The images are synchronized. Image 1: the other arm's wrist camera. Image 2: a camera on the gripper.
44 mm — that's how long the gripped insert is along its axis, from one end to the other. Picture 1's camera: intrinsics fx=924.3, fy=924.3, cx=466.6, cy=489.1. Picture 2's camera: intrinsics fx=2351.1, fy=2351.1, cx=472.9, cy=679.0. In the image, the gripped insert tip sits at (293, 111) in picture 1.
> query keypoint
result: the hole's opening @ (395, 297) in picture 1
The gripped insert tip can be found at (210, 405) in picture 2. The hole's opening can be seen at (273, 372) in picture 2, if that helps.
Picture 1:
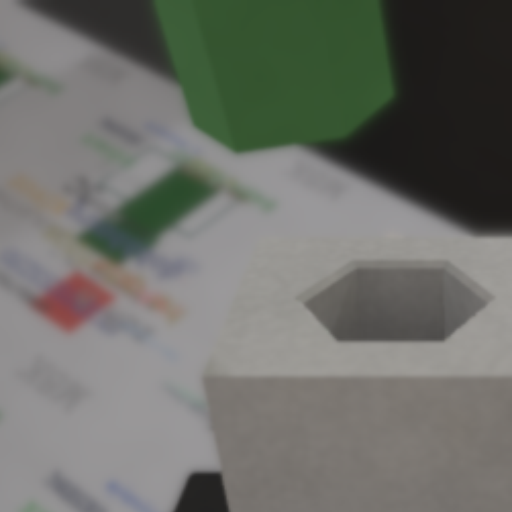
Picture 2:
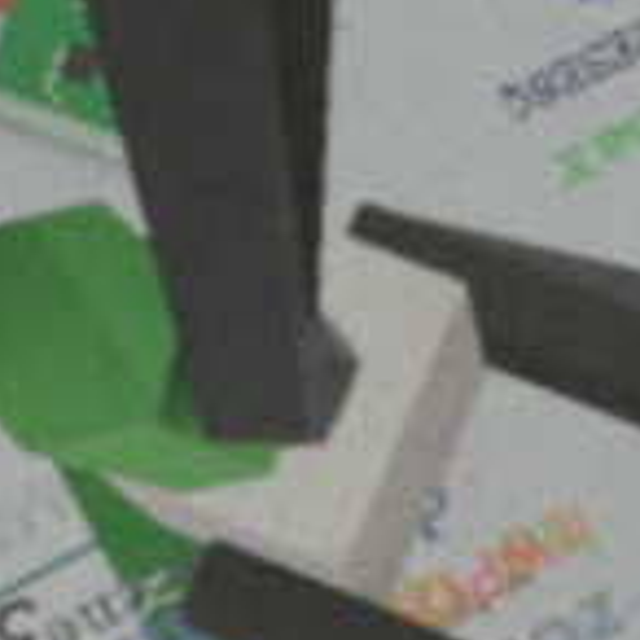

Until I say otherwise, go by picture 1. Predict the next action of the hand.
Swing the gripped insert's tail end 6.7° right and 3.2° away from the camera, pivoting on its tip. Roll it 5.9° clockwise, as seen from its tail end. Move the gripped insert 5.2 mm right and 0.9 mm toward the camera. Then guide it straight in.
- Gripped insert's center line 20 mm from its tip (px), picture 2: (155, 376)
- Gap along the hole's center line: 11.7 mm
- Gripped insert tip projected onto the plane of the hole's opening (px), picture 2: (239, 441)
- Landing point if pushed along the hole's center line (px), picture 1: (314, 296)
